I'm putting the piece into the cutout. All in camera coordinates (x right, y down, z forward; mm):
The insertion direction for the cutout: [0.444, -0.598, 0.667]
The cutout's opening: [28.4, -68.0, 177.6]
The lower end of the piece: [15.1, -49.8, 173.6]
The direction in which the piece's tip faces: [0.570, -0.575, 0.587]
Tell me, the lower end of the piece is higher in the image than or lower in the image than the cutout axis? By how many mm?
Lower, 11 mm
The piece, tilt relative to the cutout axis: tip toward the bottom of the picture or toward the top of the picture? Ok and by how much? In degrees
Up, 2°
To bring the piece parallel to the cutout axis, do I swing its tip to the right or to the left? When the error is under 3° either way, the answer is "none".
Left
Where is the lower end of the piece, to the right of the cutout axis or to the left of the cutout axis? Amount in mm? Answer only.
Left, 5 mm
